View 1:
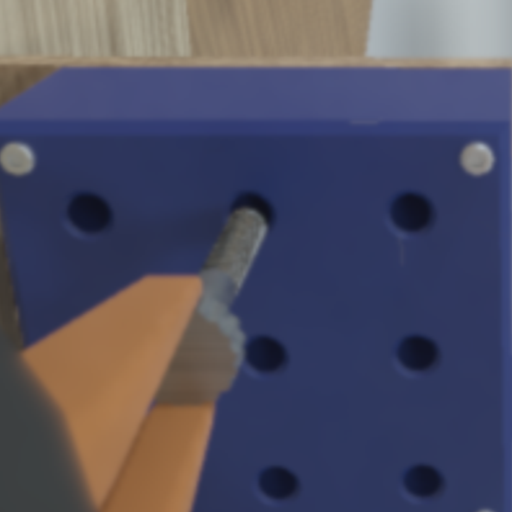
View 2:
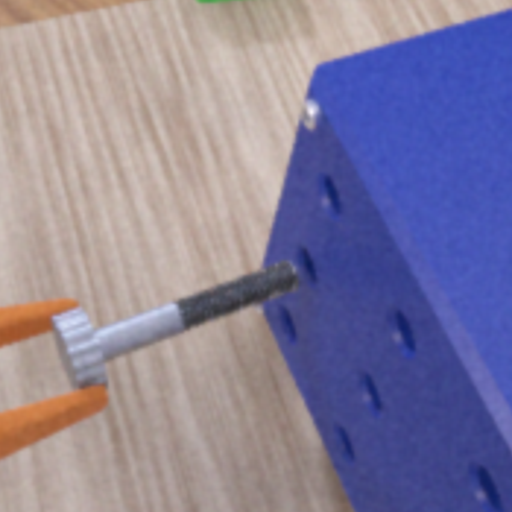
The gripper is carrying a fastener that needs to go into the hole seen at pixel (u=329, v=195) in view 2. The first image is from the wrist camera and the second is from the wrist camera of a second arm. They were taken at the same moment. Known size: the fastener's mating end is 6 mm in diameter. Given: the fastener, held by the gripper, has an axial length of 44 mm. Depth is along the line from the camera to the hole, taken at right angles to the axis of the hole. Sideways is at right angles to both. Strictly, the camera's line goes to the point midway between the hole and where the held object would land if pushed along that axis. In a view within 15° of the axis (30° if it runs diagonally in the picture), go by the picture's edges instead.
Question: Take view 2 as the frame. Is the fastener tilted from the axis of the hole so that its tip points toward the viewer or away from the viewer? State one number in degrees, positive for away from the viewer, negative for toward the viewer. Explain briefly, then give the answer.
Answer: If it were straight, the fastener would be seen about 72° from end-on
It's seen about 71° from end-on
Its back end leans 72 - 71 = 1° toward the viewer, so its tip points away from the viewer
=> 1

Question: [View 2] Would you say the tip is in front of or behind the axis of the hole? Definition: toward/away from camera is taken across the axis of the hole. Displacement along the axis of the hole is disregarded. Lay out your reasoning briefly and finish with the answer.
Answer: View 2: tip at (292, 274), hole at (329, 195)
View 1: tip at (247, 226), hole at (409, 214)
Let g be the gap along the axis, d the offset away from view 2's camera, and s the offset downward in view 2
s ≈ 10.7 mm
In view 2 it looks 10.8 mm out along the axis: 0.94 g + 0.35 d - 0.01 s = 10.8
In view 1 it looks -24.1 mm across the axis (right is positive): -0.99 d - 0.14 s = -24.1
Solving: g = 3.1 mm, d = 22.8 mm
=> Behind
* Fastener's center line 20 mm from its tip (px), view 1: (219, 279)
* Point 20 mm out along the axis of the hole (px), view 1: (398, 260)
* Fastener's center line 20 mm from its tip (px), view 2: (191, 311)
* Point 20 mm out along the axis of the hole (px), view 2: (217, 231)
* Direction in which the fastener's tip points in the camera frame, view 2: [0.92, -0.28, 0.26]
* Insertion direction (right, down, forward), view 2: [0.94, -0.26, 0.24]
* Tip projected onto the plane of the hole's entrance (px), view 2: (308, 269)
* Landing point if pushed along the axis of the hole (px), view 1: (251, 219)

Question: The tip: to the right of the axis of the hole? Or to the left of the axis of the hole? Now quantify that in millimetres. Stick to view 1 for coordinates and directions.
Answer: 22.5 mm left

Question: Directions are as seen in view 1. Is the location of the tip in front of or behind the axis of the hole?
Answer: Behind

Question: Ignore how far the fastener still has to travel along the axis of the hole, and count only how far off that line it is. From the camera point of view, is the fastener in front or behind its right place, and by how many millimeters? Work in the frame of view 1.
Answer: Behind, 11.3 mm
